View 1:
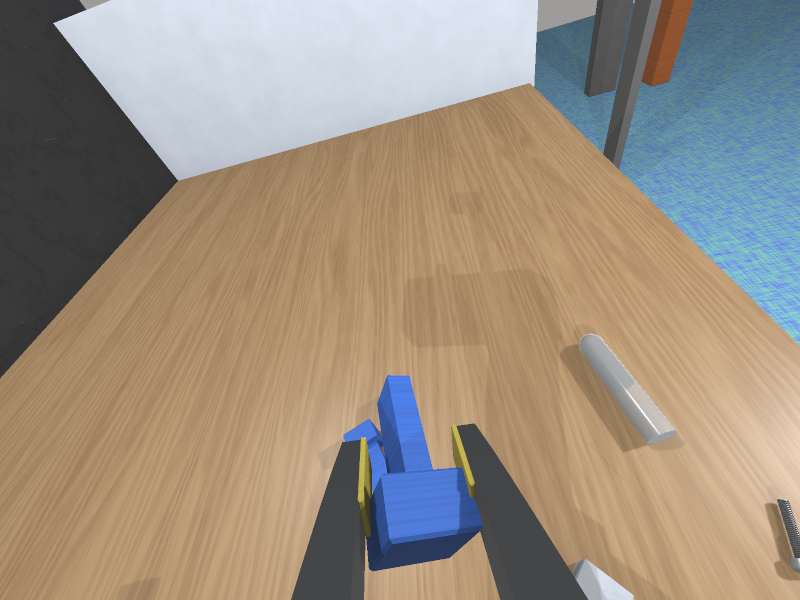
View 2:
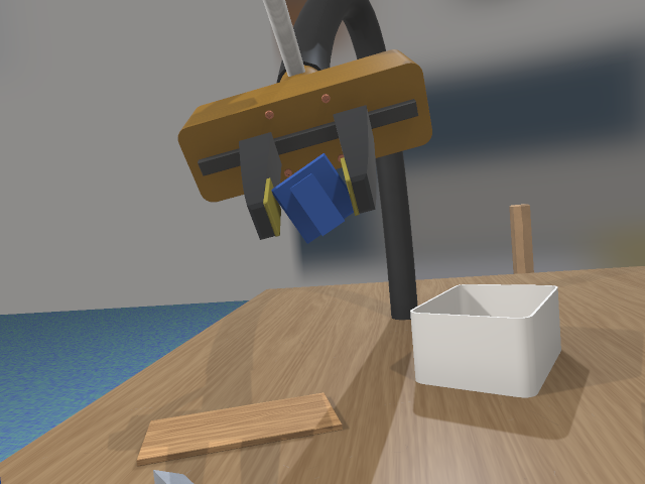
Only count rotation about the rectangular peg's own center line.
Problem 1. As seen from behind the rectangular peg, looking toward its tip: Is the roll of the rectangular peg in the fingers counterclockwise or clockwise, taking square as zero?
Clockwise
